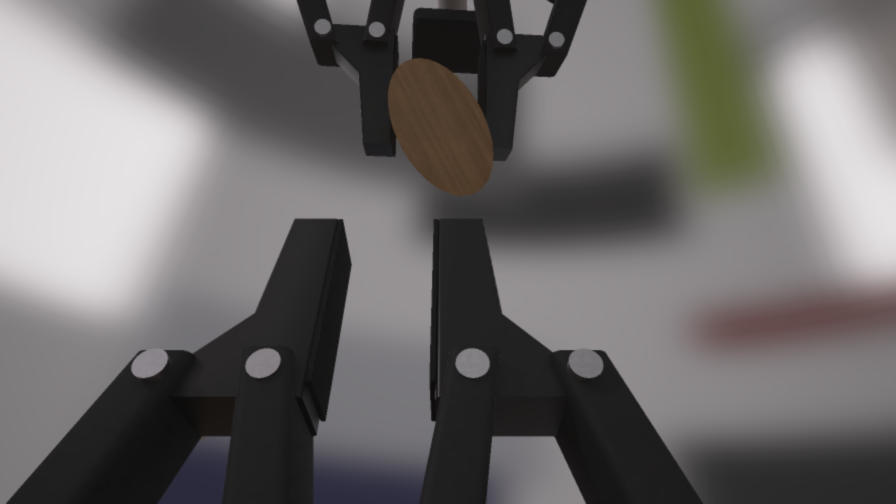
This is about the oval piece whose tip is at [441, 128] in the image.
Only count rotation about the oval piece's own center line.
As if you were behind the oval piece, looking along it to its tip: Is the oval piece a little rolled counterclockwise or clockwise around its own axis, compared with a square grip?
Clockwise
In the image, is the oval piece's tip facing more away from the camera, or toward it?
Toward
